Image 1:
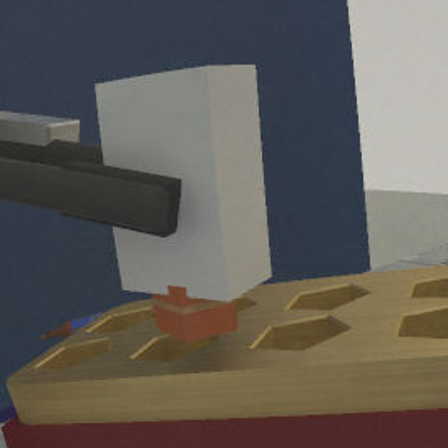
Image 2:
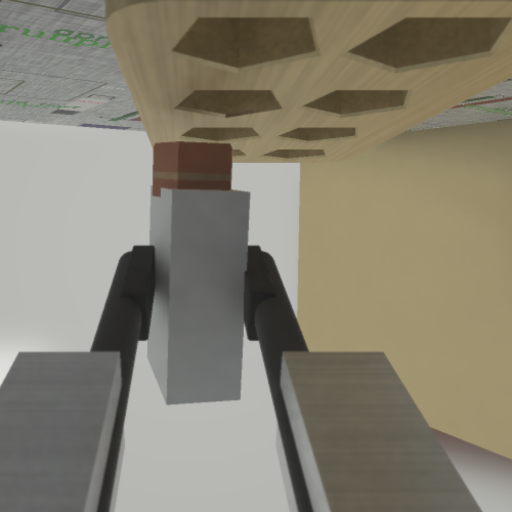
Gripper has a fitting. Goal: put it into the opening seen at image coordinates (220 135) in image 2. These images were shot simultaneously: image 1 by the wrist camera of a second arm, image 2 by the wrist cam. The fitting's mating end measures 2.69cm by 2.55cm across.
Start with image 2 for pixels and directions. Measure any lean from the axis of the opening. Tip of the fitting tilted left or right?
Right
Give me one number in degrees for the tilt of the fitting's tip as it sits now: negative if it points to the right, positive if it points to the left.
-2.1°
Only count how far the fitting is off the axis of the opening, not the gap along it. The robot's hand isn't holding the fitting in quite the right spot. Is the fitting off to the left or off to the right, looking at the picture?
It's off to the left.
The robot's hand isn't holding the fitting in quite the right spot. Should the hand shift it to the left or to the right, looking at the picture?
It should shift it to the right.
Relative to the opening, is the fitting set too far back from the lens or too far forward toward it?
Too far forward toward the lens, 29.1 mm.
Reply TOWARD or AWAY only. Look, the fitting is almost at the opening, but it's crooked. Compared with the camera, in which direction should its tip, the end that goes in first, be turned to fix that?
AWAY
